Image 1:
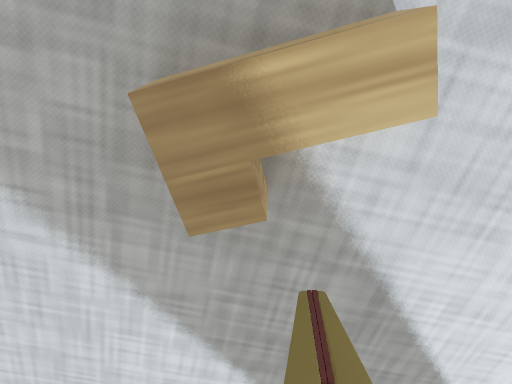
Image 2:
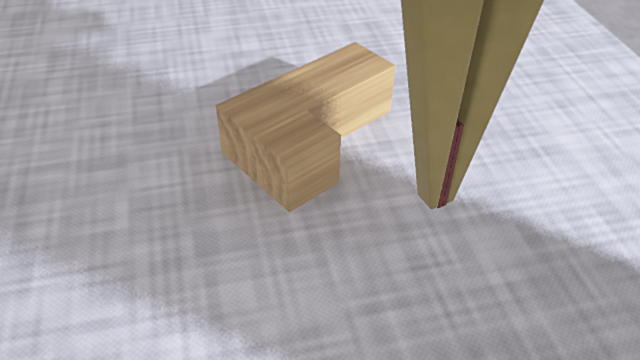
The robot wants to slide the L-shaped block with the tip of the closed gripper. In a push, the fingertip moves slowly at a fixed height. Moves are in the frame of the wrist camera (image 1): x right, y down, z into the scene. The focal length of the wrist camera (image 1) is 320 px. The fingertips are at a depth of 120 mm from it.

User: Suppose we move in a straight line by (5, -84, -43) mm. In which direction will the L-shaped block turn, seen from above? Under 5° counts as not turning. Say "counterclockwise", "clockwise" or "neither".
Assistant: counterclockwise
